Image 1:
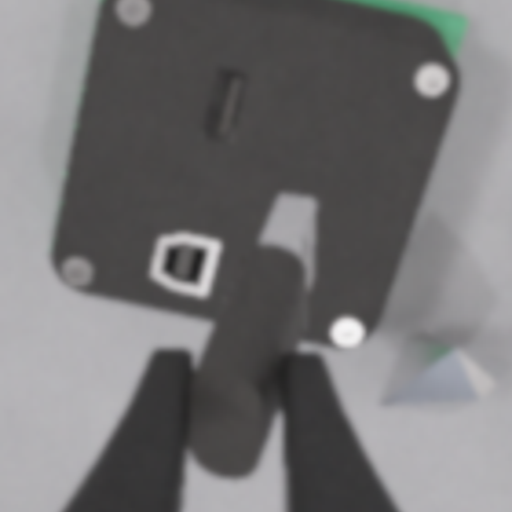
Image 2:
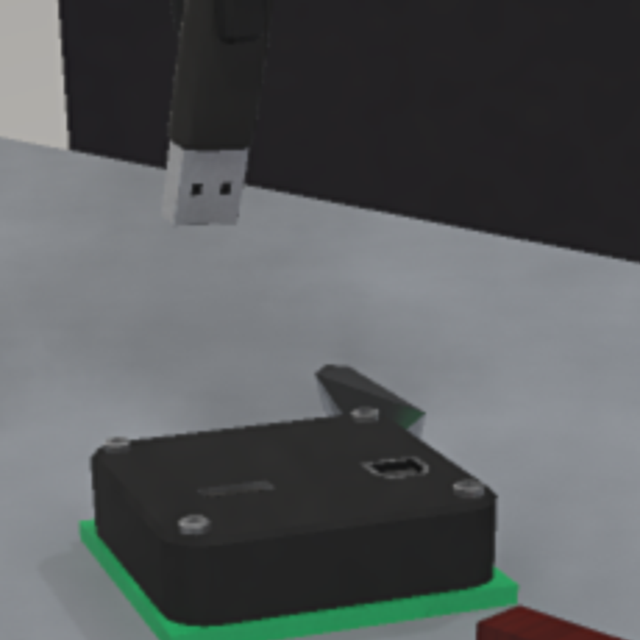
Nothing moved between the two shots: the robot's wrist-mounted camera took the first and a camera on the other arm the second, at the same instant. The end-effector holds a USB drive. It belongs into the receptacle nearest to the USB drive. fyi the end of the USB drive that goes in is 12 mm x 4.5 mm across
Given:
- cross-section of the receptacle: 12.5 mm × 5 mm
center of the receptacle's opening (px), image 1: [224, 106]
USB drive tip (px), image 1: [296, 237]
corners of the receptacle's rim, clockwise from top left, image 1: [218, 67], [249, 74], [230, 145], [200, 138]
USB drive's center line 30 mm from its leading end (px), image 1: [234, 399]
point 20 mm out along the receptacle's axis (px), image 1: [219, 159]
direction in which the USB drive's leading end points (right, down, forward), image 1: [0.26, -0.44, 0.86]
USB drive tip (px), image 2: [199, 219]
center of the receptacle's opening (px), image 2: [236, 488]
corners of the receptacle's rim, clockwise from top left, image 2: [196, 489], [266, 480], [276, 488], [205, 497]
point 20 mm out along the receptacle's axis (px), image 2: [232, 367]
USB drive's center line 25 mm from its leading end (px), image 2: [222, 53]
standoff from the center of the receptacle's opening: 41.0 mm
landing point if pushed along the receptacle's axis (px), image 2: [209, 473]
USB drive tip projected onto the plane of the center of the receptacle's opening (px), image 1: [288, 112]

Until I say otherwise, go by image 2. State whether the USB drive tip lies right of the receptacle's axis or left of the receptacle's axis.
left

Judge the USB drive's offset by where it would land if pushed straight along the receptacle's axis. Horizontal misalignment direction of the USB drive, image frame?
left

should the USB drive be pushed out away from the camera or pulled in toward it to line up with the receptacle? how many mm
pulled in toward the camera, 9.2 mm

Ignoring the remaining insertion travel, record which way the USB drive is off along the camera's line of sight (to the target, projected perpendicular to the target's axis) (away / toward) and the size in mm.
Away, 9.2 mm

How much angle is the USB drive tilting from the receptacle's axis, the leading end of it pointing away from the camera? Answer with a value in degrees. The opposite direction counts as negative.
9.4

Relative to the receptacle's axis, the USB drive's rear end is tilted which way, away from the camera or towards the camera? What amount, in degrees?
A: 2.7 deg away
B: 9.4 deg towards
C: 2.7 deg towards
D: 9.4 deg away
B

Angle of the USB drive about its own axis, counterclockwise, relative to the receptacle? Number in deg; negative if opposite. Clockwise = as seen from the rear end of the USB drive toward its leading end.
12.5

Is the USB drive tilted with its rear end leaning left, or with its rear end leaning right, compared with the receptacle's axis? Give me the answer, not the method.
right

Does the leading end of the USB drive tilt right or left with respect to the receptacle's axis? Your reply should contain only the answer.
left

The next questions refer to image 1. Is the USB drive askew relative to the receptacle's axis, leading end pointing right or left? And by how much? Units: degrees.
right, 13.3 deg

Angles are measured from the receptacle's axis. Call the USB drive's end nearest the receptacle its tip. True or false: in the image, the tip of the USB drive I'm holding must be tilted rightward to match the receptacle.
False
